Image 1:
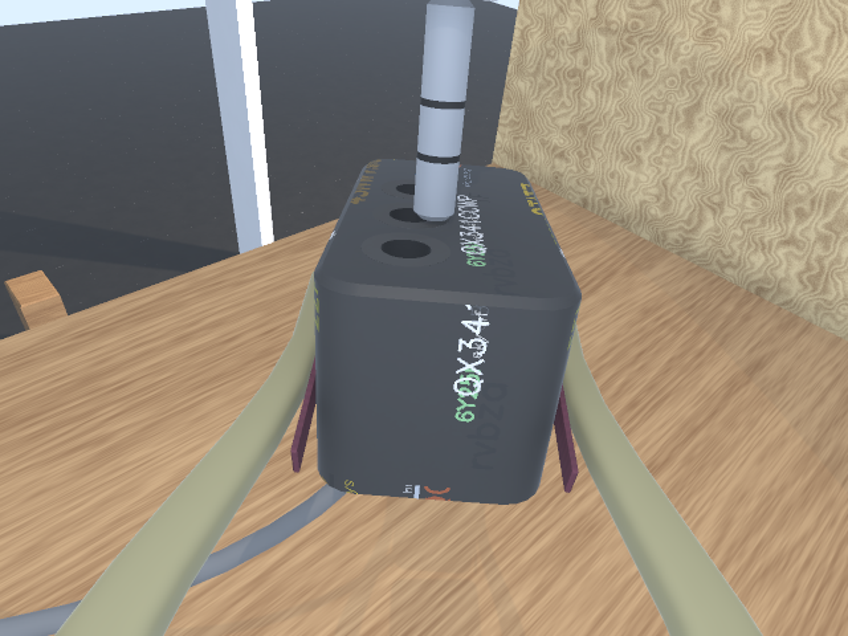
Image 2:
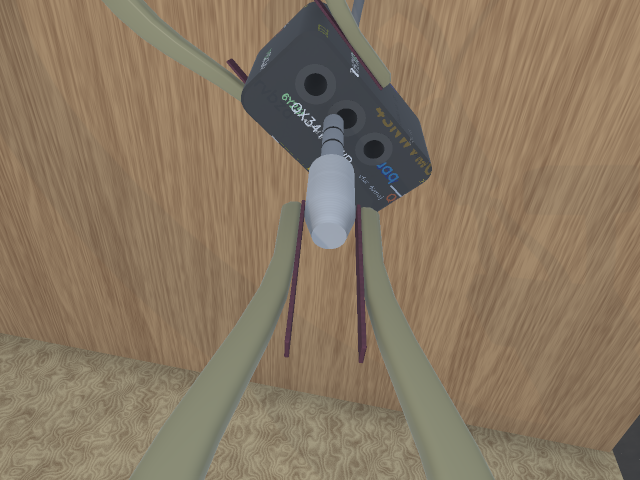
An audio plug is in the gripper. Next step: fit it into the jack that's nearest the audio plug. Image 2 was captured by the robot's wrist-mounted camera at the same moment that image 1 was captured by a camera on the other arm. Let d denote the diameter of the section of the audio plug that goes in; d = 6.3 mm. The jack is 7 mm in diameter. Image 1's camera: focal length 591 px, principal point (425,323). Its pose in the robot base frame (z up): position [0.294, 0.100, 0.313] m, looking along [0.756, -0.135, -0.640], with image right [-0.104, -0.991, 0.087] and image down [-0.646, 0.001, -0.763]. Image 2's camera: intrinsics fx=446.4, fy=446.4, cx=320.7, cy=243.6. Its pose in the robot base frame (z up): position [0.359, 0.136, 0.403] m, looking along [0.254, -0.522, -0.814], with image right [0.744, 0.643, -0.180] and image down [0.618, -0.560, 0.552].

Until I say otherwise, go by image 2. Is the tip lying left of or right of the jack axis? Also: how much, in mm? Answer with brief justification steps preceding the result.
Tip at (333,122), jack at (346,118)
Gap along the axis ≈ 0.7 mm
Pushed straight in, it lands at (333,121)
Its miss has a component of 12.4 px left
Scale that way ≈ 3.16 px/mm
Offset = 12.4 / 3.16 = 3.9 mm
Answer: Left, 3.9 mm
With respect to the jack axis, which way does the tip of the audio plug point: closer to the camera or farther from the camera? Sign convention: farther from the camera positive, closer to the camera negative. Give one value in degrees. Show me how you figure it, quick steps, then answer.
If it were straight, the audio plug would be seen about 26° from end-on
It's seen about 26° from end-on
Its tail end leans 26 - 26 = 0°
Answer: 0
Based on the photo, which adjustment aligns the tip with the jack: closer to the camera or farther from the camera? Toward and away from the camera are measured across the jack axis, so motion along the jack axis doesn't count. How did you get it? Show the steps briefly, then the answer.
Image 2: tip at (333,122), jack at (346,118)
Image 1: tip at (433,216), jack at (411,215)
Let g be the gap along the axis, d the offset away from image 2's camera, and s the offset to the right in image 2
s ≈ -3.9 mm
In image 2 it looks 1.0 mm out along the axis: 0.44 g + 0.9 d + 0.03 s = 1.0
In image 1 it looks 0.0 mm out along the axis: 0.95 g + 0.24 d + 0.22 s = 0.0
Solving: g = 0.7 mm, d = 0.9 mm
Answer: Closer
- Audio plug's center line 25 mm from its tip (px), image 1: (448,39)
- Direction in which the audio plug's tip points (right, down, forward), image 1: [-0.07, 0.87, 0.48]
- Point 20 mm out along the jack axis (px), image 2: (346,150)
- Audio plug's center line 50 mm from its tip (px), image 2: (329,221)
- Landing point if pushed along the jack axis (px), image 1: (433,220)
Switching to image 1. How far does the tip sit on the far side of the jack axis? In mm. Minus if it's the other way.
-1.9
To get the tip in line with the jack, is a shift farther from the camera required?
Yes
